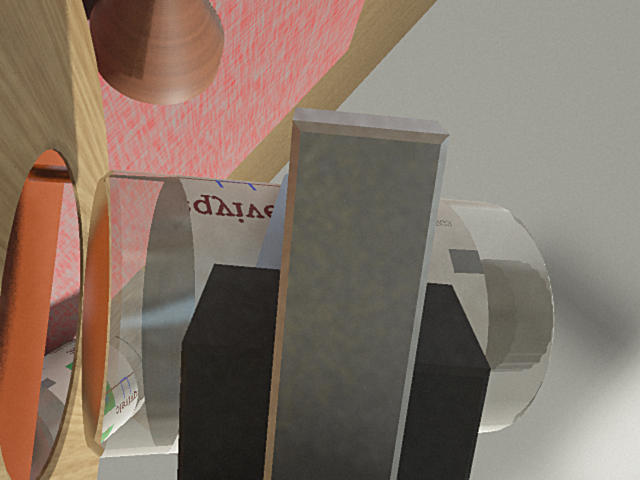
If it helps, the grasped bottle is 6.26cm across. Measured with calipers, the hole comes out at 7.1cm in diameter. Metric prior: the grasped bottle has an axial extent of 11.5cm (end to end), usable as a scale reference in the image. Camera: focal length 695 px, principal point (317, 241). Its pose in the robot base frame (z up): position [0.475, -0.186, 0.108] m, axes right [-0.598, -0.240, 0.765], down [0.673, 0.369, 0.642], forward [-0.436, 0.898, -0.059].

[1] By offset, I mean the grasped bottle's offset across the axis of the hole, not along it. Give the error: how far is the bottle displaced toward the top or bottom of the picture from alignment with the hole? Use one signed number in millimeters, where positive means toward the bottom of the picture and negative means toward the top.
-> -1.3 mm
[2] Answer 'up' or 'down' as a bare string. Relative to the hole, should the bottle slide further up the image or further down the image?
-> down
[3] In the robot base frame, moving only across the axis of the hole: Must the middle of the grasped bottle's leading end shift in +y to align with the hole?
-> no
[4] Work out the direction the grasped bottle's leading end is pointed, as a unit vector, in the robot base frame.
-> [0.68, -0.14, -0.71]
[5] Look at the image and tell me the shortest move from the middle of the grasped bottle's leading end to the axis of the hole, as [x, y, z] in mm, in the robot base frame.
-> [1.7, -2.1, 1.0]
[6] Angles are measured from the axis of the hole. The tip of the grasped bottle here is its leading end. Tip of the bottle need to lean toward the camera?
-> No
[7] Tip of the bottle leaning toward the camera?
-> Yes
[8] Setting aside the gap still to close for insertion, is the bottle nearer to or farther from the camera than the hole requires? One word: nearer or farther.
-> farther
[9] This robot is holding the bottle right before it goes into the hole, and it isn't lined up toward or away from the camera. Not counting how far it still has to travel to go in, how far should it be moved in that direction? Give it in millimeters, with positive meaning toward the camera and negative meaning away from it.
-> +2.6 mm
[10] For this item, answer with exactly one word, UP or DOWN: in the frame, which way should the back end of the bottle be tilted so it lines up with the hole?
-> DOWN
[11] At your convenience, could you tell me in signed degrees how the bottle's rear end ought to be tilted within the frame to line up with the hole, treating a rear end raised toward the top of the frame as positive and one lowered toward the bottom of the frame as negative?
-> -2°
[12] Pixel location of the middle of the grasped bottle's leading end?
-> (93, 310)
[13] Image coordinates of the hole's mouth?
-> (53, 314)
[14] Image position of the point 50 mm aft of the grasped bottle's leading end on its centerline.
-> (303, 312)
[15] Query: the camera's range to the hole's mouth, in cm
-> 16.1 cm
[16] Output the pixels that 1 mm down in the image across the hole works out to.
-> 4.7
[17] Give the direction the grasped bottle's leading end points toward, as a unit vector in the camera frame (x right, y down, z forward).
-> [-0.92, -0.05, -0.39]
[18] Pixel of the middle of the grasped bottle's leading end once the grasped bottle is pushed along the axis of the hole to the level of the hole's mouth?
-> (56, 308)
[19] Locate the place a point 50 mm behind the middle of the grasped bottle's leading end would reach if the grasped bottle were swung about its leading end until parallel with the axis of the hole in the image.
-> (317, 318)
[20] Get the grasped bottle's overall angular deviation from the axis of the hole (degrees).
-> 15°
